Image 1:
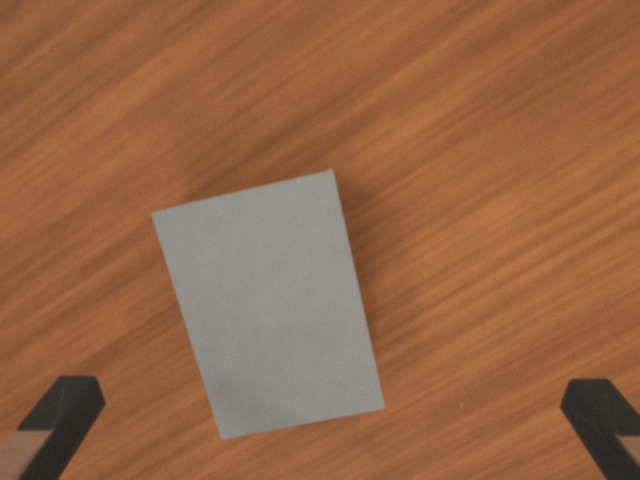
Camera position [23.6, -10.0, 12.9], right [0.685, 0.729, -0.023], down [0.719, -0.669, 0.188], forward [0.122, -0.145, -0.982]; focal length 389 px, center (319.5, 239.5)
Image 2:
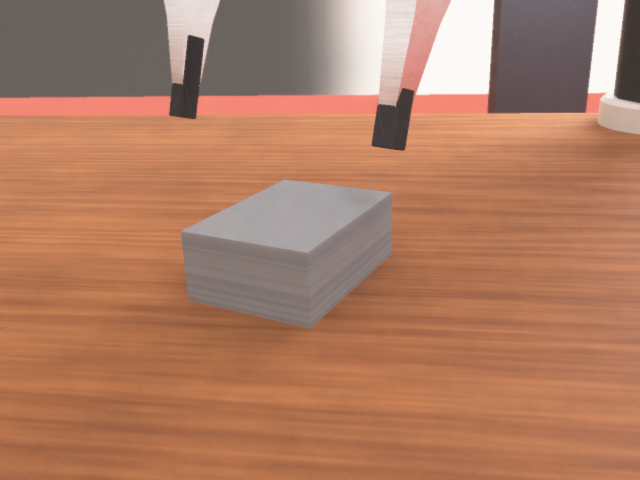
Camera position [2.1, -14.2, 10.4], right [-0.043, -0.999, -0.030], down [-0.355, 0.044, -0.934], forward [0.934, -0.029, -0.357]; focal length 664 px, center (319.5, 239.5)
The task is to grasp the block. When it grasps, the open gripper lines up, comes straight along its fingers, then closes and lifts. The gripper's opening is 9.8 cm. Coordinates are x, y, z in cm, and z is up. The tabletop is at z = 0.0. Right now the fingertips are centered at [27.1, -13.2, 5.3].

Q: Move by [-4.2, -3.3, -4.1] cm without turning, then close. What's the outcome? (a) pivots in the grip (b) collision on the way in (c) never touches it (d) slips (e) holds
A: b

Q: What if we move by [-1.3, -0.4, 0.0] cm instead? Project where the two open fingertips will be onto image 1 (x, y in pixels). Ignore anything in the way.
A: [44, 361] and [508, 363]

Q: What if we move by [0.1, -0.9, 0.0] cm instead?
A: [80, 419] and [530, 423]

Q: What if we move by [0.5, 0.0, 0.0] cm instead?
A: [119, 404] and [576, 407]
